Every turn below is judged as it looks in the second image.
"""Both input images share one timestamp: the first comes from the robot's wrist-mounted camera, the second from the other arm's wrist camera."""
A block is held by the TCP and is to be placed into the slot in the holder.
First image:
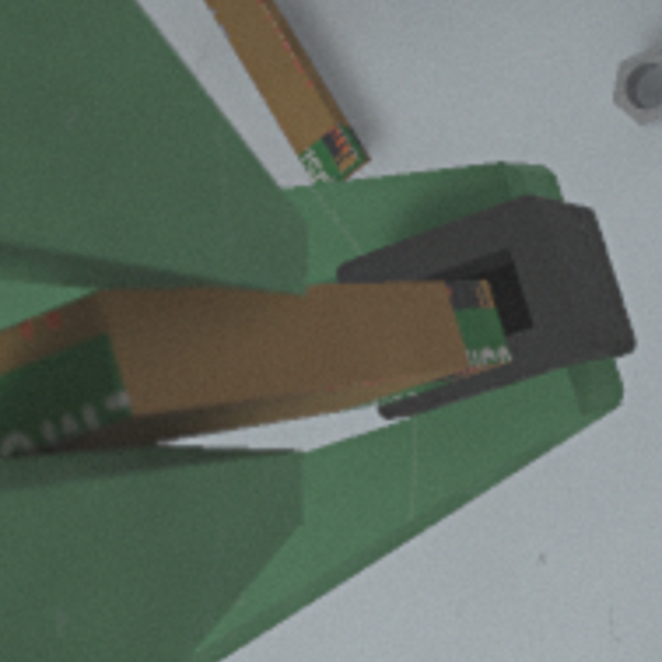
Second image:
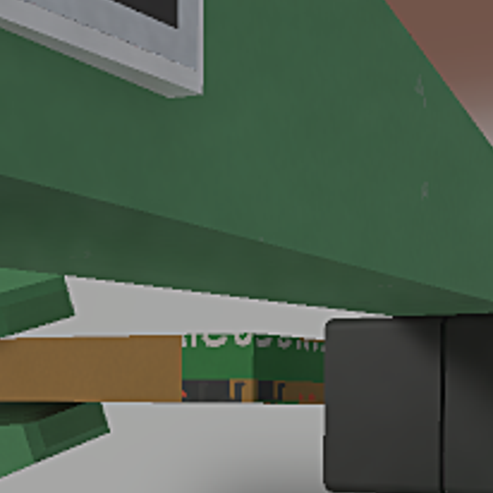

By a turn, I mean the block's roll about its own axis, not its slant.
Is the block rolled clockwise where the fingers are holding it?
yes
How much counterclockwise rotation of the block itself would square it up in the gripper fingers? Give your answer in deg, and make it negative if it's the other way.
19
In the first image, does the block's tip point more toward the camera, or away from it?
away
